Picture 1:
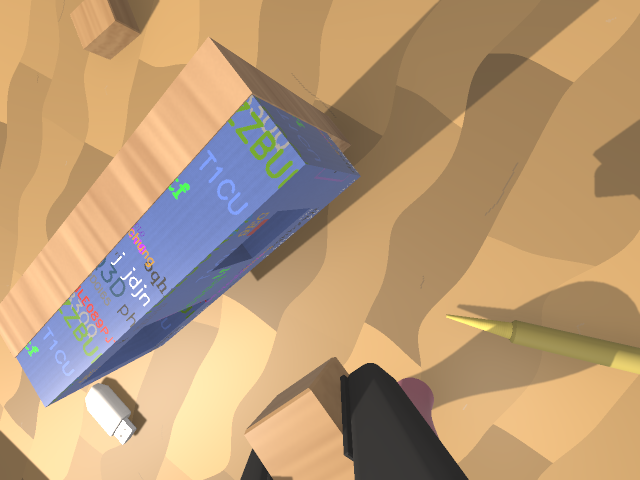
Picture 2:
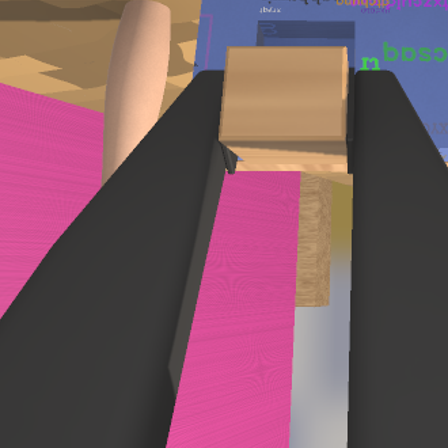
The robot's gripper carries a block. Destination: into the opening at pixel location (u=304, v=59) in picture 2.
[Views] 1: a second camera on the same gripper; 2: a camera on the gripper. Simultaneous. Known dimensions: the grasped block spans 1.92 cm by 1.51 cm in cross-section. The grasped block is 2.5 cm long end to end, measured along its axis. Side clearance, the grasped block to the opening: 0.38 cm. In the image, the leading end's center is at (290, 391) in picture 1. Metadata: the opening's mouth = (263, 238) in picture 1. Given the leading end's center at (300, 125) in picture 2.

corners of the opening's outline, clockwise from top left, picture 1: (210, 271), (277, 211), (310, 208), (252, 258)
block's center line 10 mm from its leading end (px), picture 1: (319, 432)
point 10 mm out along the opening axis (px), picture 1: (283, 265)
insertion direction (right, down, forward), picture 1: [-0.59, -0.79, 0.13]
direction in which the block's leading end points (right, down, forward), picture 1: [-0.60, -0.78, 0.16]
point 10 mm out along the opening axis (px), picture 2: (302, 45)
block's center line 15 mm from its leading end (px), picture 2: (291, 106)
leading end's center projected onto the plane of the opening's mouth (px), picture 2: (311, 158)
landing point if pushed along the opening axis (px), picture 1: (198, 258)
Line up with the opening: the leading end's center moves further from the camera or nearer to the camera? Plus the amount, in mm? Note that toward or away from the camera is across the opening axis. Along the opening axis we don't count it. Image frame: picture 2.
further, 26 mm
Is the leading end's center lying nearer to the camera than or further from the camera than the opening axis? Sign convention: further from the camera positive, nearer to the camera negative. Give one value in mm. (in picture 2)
-26
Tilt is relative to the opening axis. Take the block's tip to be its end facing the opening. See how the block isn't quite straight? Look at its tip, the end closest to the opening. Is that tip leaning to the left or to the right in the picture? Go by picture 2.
Right
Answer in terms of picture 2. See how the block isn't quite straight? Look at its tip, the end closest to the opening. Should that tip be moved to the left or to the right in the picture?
Left
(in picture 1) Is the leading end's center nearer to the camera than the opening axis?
yes
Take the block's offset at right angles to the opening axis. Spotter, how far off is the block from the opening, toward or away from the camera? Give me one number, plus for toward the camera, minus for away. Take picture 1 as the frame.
+21 mm
